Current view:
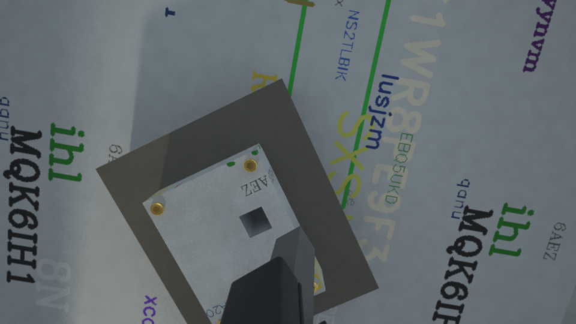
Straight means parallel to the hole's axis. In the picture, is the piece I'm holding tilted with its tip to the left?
No

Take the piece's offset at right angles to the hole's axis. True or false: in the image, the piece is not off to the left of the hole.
True

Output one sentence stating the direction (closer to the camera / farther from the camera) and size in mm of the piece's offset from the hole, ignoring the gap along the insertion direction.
The piece is 2.8 mm closer to the camera.

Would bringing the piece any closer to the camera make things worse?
Yes

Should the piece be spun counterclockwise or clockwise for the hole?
Clockwise

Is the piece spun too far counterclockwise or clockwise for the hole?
Counterclockwise

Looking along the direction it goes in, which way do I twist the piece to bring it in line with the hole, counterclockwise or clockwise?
Twist it 6° clockwise.
